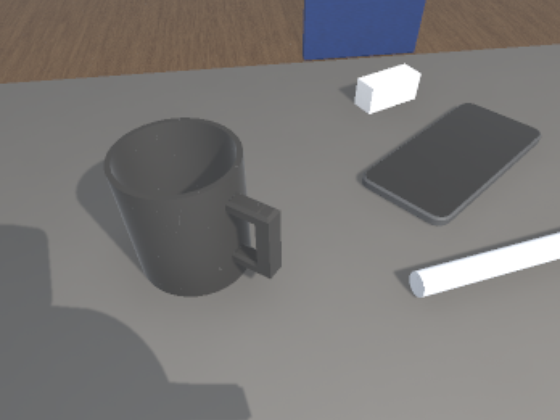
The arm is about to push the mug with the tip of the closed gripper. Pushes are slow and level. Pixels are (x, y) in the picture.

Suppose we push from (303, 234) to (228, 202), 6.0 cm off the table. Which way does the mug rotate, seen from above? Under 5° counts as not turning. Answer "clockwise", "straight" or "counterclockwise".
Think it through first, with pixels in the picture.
In the picture, it goes mostly left.
The center of mass is at (196, 220). Projected to the push's height, it's at (188, 185).
The push's line passes through the center of mass.
Pushing left, through the center of mass, slides it with almost no turn.
Answer: straight
